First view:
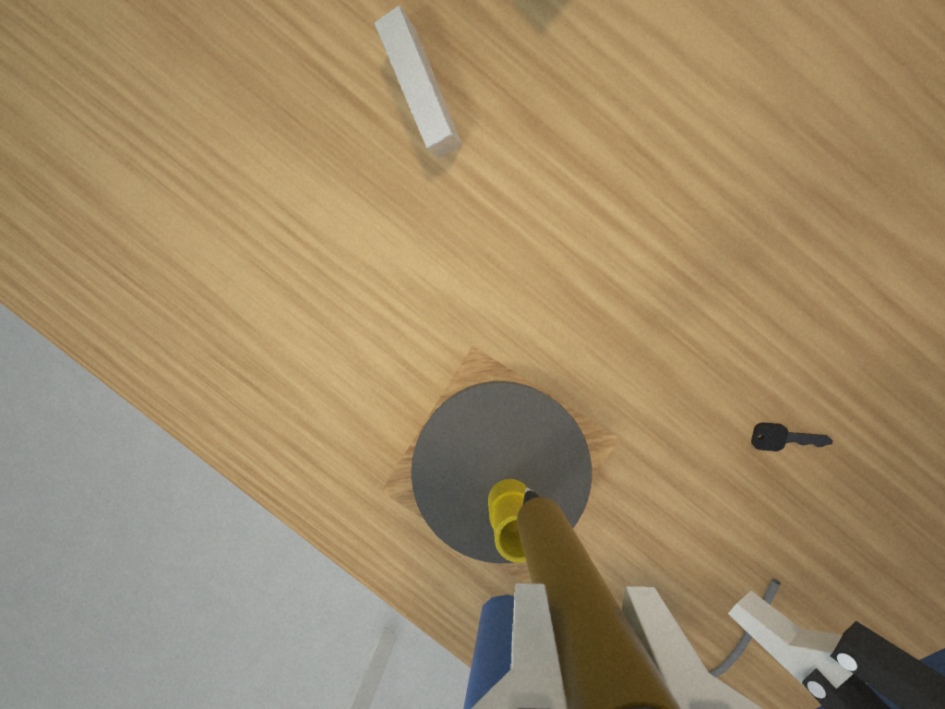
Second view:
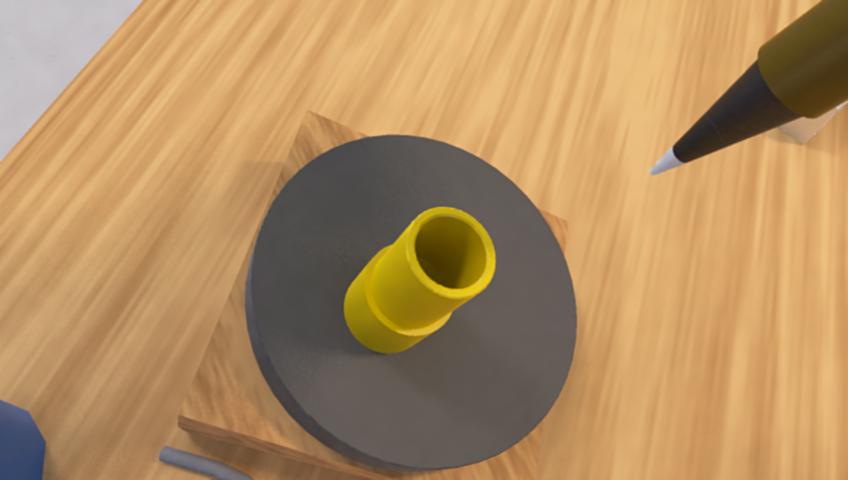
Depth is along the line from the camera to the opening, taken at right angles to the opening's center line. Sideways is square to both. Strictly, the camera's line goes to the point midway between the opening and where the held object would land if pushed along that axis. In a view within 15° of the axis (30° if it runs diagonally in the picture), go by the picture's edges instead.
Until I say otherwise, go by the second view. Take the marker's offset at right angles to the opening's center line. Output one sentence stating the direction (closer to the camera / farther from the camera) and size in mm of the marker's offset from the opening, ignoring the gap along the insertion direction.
The marker is 35.7 mm farther from the camera.
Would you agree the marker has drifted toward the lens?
No
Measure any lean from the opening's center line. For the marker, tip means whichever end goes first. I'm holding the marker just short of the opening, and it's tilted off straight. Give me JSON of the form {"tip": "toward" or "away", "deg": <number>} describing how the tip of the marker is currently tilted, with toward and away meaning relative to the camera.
{"tip": "toward", "deg": 2}
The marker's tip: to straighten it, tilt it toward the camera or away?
Away, by 2°.
